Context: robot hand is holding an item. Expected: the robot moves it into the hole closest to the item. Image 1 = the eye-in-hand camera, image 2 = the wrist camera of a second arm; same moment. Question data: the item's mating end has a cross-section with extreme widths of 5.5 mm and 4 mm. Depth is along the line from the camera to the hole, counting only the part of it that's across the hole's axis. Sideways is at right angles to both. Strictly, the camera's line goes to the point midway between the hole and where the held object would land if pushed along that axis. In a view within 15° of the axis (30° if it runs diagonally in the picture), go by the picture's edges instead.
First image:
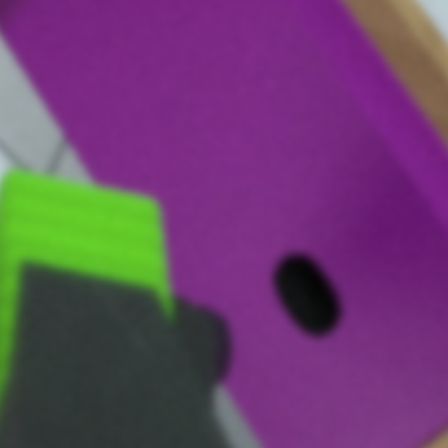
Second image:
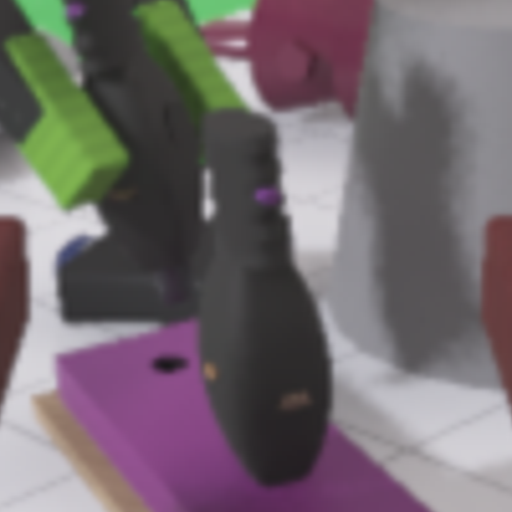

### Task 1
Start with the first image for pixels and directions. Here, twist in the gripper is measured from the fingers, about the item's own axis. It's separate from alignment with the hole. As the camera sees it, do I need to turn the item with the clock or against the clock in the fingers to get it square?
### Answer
with
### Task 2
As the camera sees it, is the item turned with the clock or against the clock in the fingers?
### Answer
against
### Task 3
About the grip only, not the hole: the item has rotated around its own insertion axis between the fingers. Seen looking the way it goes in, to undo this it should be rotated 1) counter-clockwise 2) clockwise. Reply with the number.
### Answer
2
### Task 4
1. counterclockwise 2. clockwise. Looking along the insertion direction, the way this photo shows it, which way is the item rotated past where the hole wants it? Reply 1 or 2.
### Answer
2
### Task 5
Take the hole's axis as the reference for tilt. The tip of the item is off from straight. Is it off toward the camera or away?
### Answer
away
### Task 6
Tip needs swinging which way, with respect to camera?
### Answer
Toward the camera.
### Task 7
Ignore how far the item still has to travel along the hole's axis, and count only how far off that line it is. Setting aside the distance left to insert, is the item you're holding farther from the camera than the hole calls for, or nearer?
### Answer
Farther
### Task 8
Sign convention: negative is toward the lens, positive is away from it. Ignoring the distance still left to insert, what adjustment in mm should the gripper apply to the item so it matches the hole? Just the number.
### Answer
-2.5
